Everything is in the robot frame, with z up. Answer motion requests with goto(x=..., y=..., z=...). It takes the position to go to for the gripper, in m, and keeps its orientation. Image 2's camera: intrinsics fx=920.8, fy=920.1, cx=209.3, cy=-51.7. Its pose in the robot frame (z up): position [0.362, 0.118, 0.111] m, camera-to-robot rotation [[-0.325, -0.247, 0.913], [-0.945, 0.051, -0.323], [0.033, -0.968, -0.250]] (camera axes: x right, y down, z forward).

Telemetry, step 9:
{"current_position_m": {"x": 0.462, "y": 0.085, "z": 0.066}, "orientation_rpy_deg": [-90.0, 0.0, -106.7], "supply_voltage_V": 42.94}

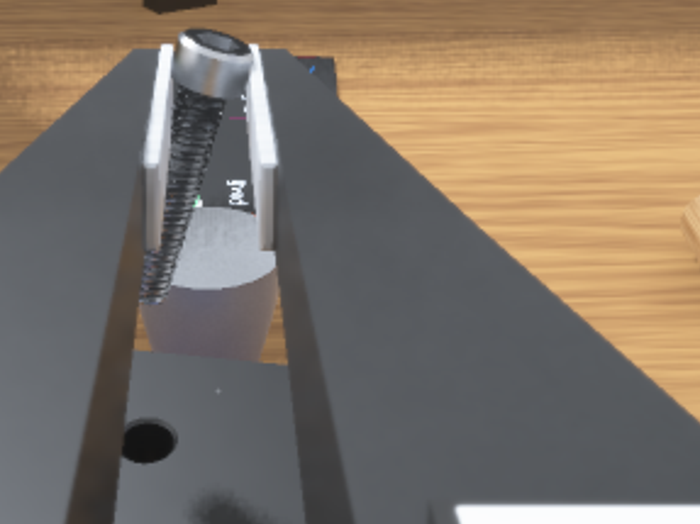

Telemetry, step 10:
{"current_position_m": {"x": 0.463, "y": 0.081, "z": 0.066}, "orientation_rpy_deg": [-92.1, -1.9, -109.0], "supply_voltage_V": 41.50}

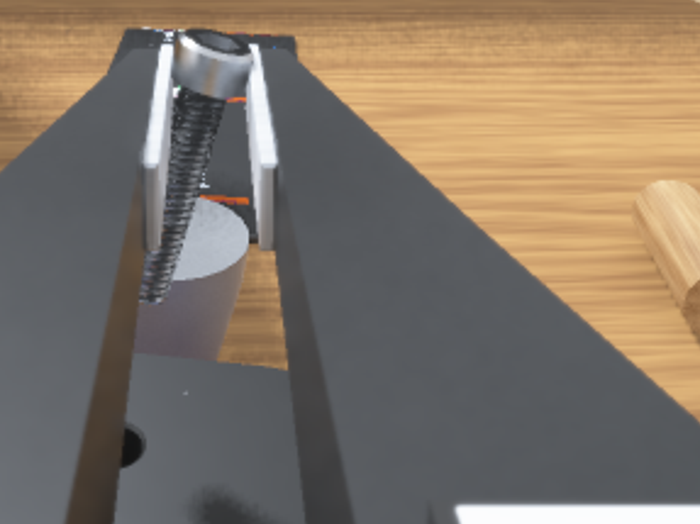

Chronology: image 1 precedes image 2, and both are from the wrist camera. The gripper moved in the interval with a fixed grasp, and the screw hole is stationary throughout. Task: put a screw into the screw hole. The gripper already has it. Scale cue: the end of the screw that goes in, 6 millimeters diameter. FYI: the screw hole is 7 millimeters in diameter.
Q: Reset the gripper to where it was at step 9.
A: goto(x=0.462, y=0.085, z=0.066)
